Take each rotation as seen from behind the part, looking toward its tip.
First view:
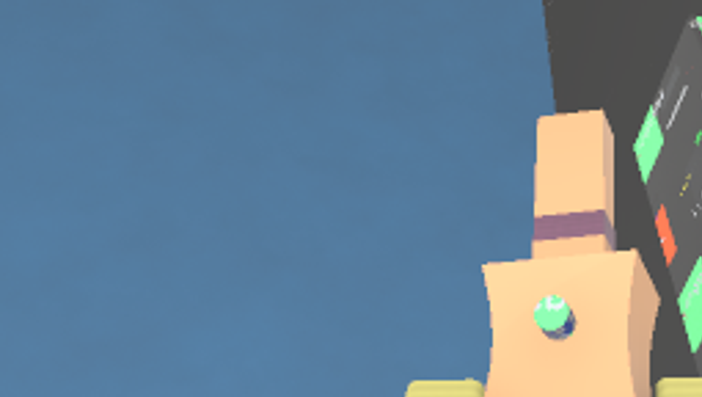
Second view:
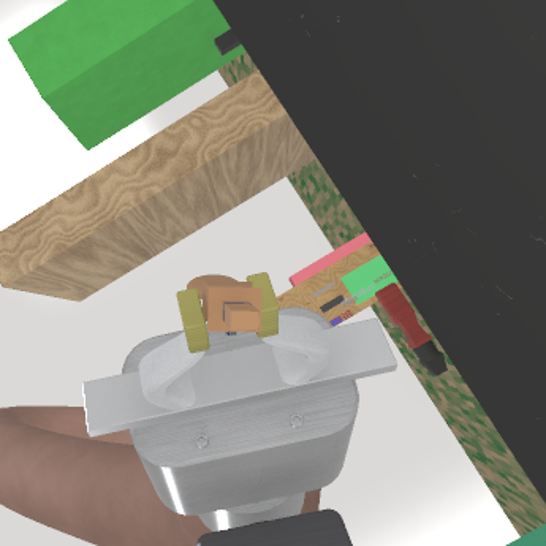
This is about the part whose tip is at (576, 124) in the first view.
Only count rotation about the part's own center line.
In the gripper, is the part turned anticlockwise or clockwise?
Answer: anticlockwise
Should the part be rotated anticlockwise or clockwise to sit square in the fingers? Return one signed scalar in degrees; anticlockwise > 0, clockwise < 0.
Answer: -14
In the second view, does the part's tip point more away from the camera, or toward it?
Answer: toward
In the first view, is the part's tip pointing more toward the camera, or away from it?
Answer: away
